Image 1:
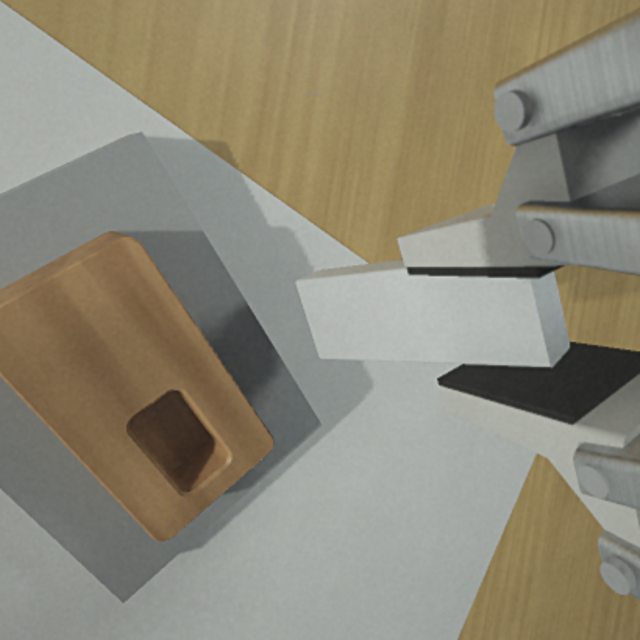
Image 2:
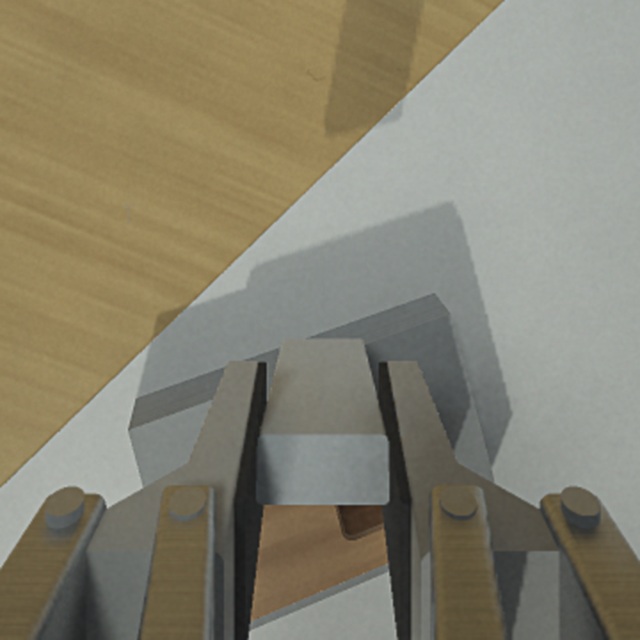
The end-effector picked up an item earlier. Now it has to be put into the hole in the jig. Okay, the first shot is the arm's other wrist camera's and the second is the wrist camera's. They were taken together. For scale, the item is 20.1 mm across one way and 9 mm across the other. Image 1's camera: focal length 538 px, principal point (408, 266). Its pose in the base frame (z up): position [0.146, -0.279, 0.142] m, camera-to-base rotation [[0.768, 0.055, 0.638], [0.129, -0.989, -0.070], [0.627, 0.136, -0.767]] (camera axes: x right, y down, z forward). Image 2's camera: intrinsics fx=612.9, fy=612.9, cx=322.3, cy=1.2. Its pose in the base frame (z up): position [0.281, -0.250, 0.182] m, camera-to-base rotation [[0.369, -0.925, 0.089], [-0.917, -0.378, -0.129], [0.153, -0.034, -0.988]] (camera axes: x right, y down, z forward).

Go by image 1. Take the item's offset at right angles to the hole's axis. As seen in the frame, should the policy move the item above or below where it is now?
Below
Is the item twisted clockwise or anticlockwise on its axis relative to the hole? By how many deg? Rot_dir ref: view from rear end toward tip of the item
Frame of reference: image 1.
Clockwise, 16°
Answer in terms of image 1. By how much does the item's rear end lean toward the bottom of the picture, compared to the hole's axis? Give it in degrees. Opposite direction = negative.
-11
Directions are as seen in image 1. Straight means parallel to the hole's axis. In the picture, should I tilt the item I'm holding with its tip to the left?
No
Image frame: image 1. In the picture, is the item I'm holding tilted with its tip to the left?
Yes
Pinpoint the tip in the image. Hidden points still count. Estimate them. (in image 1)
(321, 313)
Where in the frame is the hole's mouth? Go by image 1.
(182, 443)
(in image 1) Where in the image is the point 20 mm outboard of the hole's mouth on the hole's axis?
(215, 485)
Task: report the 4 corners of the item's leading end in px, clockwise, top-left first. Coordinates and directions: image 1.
(295, 280), (322, 268), (345, 344), (320, 360)
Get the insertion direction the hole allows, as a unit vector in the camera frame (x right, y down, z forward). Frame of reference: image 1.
[-0.63, -0.14, 0.77]
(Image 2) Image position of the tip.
(322, 358)
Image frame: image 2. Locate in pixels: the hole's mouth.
(384, 500)
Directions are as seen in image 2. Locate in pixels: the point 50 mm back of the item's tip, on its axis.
(322, 444)
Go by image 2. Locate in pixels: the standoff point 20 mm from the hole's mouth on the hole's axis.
(407, 570)
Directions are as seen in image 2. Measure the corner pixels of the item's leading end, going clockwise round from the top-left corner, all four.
(282, 338), (363, 338), (364, 379), (281, 379)
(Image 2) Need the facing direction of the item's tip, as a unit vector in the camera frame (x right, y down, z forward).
[0.00, 0.28, 0.96]
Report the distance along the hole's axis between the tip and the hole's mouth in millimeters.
2.7 mm
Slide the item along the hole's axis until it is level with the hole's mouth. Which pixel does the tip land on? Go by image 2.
(321, 353)
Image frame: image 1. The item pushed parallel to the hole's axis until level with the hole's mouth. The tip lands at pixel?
(315, 311)
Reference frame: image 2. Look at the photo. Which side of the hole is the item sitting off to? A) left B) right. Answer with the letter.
A
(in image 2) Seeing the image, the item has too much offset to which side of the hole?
The left
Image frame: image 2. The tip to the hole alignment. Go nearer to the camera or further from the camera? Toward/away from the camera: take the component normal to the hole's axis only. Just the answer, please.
Further
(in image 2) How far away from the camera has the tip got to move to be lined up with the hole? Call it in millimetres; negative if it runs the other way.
+40.6
